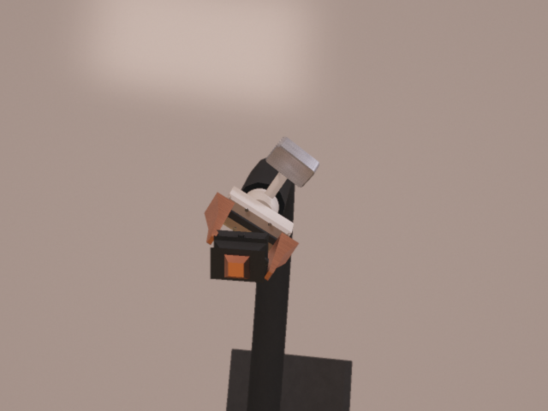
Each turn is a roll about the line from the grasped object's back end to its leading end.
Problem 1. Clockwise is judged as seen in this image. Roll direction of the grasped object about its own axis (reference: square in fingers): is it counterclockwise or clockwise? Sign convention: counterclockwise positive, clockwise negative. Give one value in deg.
29.8
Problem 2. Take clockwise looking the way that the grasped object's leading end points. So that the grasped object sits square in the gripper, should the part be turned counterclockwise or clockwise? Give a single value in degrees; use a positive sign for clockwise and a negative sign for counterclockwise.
-29.8
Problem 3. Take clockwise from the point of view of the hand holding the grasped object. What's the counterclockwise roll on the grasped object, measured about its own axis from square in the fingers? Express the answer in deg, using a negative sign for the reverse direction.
-29.8
